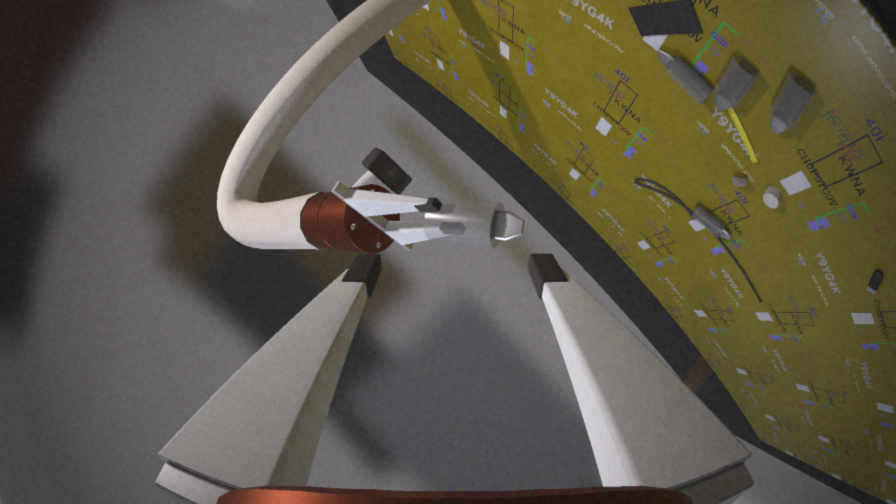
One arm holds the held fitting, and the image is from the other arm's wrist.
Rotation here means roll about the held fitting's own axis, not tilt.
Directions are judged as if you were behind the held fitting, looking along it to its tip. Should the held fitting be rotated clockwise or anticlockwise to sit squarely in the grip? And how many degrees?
Anticlockwise, 20 deg
